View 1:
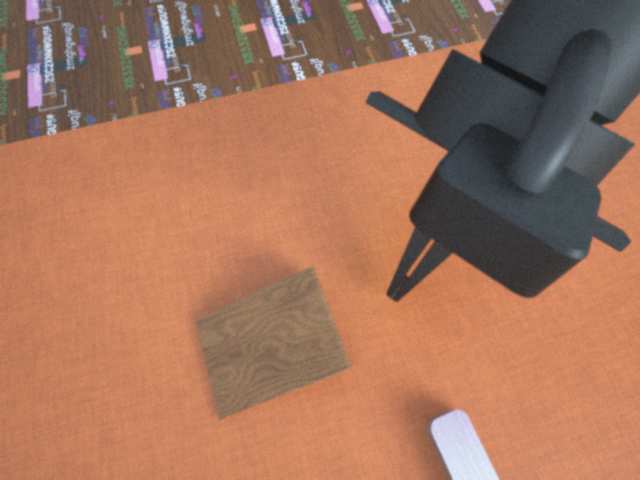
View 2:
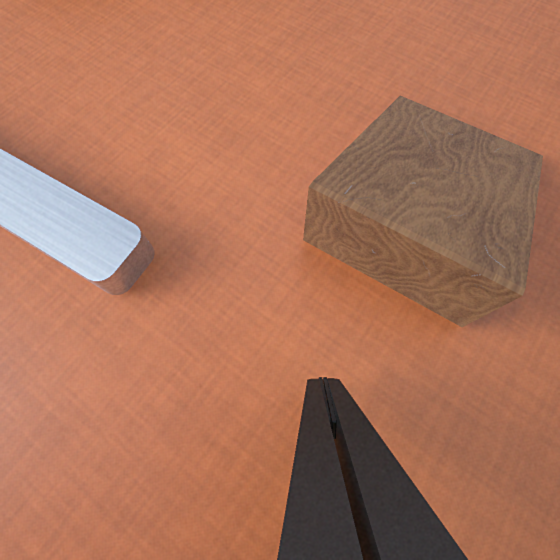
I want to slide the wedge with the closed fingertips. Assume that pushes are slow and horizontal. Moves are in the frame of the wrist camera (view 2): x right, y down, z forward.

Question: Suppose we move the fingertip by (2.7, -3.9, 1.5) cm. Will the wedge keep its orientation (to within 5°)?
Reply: Yes.
